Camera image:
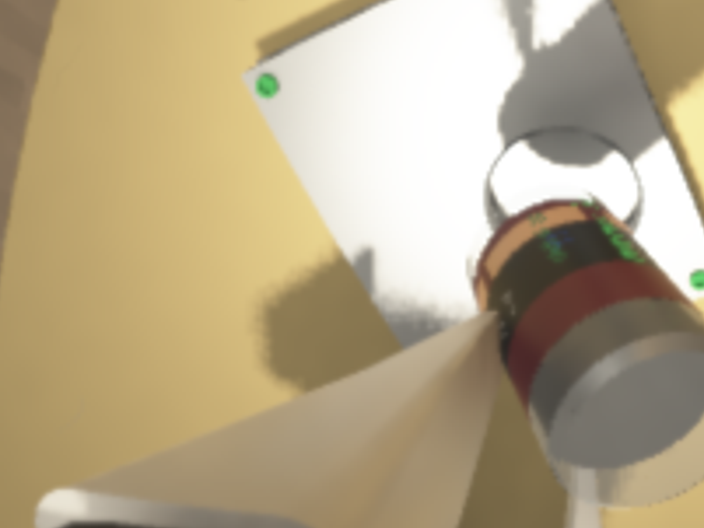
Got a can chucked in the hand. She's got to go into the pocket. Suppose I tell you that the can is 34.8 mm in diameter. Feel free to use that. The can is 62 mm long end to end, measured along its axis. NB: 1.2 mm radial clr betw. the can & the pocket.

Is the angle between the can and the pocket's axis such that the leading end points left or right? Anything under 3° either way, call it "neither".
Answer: Left

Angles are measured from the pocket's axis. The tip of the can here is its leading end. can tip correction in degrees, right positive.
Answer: 20

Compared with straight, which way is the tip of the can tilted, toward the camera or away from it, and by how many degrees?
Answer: Away from the camera, 5°

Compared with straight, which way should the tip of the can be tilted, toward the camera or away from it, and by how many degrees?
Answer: Toward the camera, 5°

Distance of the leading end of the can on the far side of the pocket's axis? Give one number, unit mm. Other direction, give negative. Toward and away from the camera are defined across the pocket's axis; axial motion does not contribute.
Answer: -4.0

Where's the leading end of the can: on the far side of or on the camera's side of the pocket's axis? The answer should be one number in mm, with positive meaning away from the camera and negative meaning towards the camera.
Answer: -4.0

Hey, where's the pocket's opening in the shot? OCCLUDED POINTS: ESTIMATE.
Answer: (563, 202)

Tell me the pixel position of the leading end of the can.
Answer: (543, 255)

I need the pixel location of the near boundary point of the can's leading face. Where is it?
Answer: (550, 188)

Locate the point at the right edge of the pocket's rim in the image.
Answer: (636, 212)

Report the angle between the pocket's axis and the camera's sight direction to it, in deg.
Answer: 27

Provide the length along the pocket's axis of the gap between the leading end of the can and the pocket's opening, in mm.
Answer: 33.8

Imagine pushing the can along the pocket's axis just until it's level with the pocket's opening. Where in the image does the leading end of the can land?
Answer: (553, 186)

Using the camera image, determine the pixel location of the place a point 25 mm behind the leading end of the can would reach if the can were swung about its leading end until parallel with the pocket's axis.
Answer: (534, 321)

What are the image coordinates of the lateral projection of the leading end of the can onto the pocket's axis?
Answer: (554, 272)
